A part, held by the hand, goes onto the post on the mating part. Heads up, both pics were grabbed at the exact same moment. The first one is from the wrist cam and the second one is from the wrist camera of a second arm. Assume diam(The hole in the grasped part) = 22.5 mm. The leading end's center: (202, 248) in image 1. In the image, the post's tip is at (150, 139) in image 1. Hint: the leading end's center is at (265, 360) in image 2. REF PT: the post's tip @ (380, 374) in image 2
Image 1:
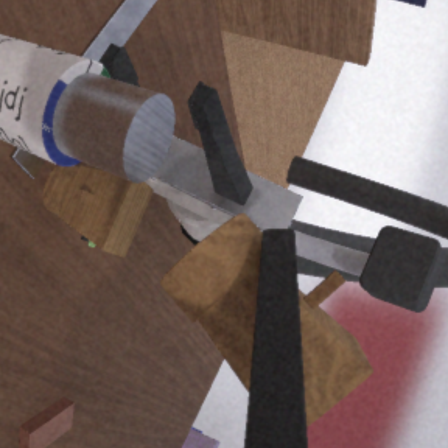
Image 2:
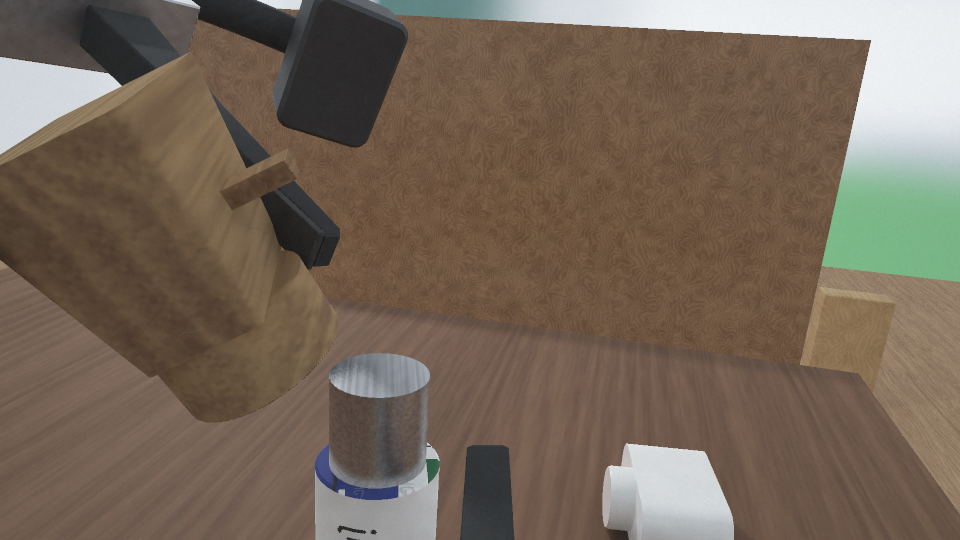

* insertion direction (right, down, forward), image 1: [-0.92, -0.28, 0.27]
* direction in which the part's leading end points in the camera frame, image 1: [-0.66, -0.72, 0.19]
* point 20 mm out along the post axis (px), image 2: (382, 288)
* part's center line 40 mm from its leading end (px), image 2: (121, 167)
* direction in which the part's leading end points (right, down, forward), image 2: [0.40, 0.79, 0.47]
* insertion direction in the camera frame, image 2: [-0.06, 0.95, 0.29]
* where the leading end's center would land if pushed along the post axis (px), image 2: (267, 429)
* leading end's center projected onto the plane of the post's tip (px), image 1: (157, 230)

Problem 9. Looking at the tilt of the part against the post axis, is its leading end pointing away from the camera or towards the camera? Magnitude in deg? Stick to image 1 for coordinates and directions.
towards, 9°

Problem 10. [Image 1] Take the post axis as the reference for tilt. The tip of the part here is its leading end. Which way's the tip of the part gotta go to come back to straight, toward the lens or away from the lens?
Away

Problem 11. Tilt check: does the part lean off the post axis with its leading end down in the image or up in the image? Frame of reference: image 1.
up

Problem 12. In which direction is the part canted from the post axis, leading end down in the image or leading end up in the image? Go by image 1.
up

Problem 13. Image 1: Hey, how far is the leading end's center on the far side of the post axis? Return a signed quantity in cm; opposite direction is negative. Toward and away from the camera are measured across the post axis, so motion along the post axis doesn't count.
+2.24

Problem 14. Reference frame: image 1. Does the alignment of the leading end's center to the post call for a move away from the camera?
no

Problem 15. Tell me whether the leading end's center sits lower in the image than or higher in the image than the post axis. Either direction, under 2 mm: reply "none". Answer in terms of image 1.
lower

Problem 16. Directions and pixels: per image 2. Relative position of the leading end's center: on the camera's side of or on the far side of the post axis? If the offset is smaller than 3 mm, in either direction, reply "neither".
camera's side
